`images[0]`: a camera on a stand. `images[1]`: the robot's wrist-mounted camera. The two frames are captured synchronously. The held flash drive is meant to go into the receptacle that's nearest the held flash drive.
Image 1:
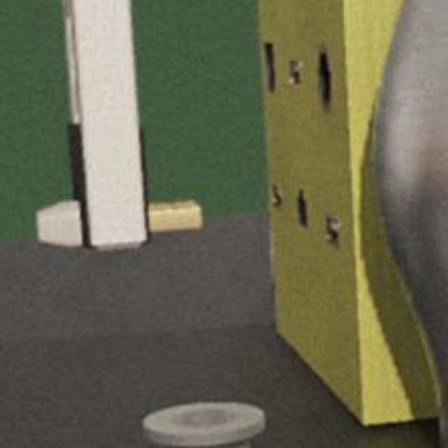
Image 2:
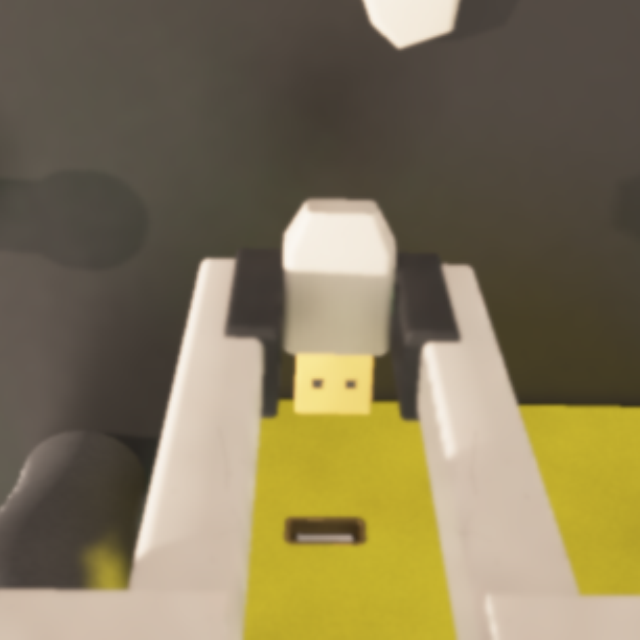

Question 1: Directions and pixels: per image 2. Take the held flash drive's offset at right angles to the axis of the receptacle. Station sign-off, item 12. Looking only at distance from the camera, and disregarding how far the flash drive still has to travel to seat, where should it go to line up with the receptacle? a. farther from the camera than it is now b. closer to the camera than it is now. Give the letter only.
a
